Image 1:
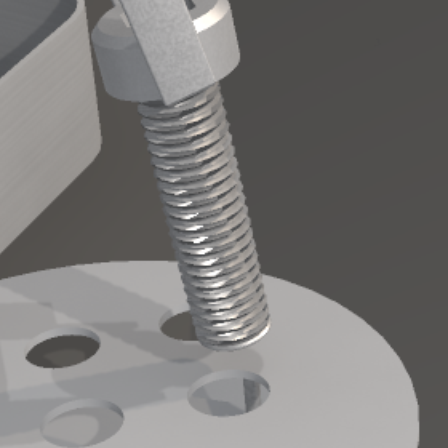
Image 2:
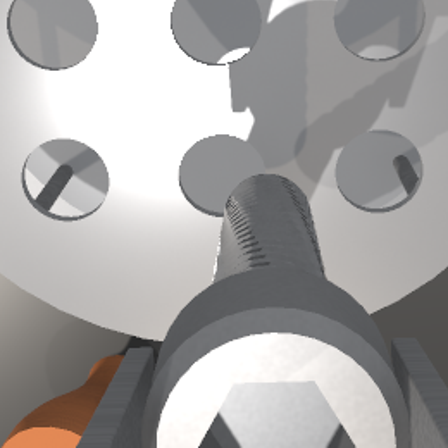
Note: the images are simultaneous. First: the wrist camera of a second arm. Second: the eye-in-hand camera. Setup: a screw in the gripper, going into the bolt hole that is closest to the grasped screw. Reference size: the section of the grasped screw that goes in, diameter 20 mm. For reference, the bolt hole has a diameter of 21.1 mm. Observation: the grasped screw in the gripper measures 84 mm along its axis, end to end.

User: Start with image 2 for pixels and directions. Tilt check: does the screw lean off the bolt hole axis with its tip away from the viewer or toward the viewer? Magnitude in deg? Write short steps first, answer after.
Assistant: If it were straight, the screw would be seen about 25° from end-on
It's seen about 18° from end-on
Its tail end leans 25 - 18 = 7° toward the viewer, so its tip points away from the viewer
So: 7 degrees away

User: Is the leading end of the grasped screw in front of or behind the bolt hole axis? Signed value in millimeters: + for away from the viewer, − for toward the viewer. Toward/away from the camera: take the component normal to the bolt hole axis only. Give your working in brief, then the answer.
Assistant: Image 2: tip at (267, 214), bolt hole at (222, 176)
Image 1: tip at (234, 330), bolt hole at (228, 392)
Let g be the gap along the axis, d the offset away from image 2's camera, and s the offset to the right in image 2
s ≈ 10.9 mm
In image 2 it looks 7.3 mm out along the axis: 0.37 g + 0.92 d - 0.08 s = 7.3
In image 1 it looks 15.5 mm out along the axis: 0.83 g + 0.06 d + 0.55 s = 15.5
Solving: g = 11.1 mm, d = 4.4 mm
So: 4.4

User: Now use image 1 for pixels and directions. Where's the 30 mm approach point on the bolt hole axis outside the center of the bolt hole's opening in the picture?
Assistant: (218, 288)

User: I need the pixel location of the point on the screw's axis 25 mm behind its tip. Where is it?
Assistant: (214, 246)

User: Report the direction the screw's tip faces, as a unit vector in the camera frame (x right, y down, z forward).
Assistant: [0.21, 0.78, 0.59]

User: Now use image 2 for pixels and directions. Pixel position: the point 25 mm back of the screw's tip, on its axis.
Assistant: (268, 255)

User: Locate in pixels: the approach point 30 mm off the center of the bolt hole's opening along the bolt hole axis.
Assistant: (214, 233)

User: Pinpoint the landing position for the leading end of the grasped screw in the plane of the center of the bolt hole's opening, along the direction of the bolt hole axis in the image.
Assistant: (266, 195)

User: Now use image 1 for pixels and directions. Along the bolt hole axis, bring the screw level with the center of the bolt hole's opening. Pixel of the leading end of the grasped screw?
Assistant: (238, 367)
